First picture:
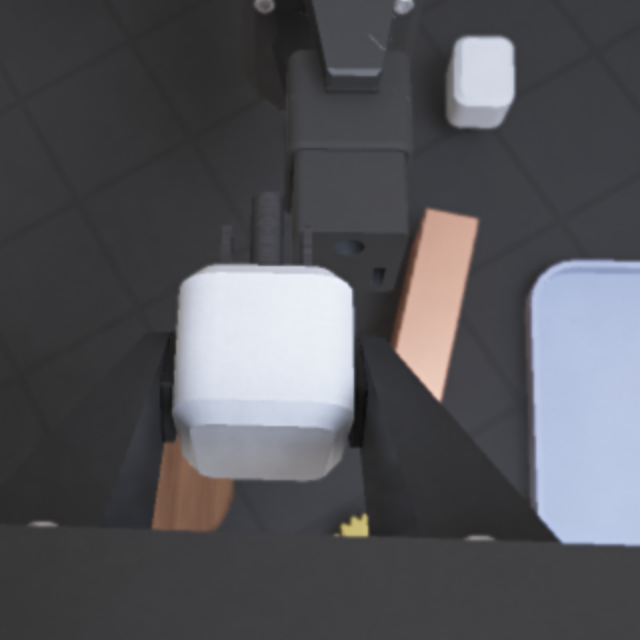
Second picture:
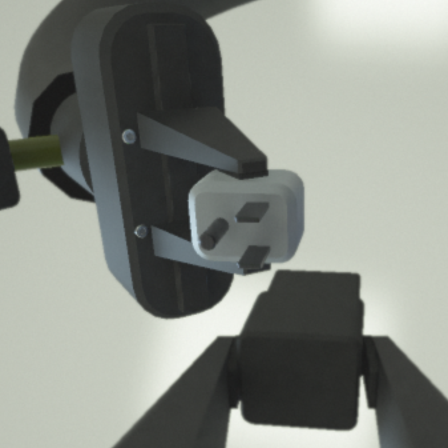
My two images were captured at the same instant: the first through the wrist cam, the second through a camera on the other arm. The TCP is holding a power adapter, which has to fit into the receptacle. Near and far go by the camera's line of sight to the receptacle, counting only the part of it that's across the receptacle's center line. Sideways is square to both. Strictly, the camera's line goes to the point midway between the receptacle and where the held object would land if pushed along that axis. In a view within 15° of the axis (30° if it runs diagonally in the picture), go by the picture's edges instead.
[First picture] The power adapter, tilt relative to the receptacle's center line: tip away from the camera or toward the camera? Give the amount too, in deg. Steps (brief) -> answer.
Tip at [267, 217]
30 mm back along its center line: [263, 398]
If it were straight, that would be at [263, 398]
The difference has a component of 0.0 px toward the camera
At about 2.4 px/mm, that's 0.0 / 2.4 = 0.0 mm
Its rear end leans asin(0.0 / 30) = 0° that way
=> 0°

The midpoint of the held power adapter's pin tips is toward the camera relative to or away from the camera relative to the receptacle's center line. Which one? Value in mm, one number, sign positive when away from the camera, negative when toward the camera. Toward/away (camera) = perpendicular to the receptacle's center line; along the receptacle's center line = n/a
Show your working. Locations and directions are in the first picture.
The first picture: tip at [267, 217], receptacle at [346, 263]
The second picture: tip at [228, 243], receptacle at [317, 306]
Let g be the gap along the axis, d the offset away from the first picture's camera, and s the offset to the right in the first picture
s ≈ -13.2 mm
In the first picture it looks -7.5 mm out along the axis: 0.88 g + 0.48 d + 0.02 s = -7.5
In the second picture it looks -26.5 mm across the axis (right is positive): 0.99 d + 0.16 s = -26.5
Solving: g = 5.2 mm, d = -24.6 mm
=> -24.6
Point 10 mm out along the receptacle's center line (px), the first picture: [346, 312]
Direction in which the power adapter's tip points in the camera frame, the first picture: [0.04, -0.92, 0.38]
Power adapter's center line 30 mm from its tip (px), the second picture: [251, 212]
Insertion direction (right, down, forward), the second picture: [-0.12, 0.46, -0.88]
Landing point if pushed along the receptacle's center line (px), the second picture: [223, 249]
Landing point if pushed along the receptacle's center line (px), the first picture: [268, 188]

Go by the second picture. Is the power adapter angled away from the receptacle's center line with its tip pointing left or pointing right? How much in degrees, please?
0°
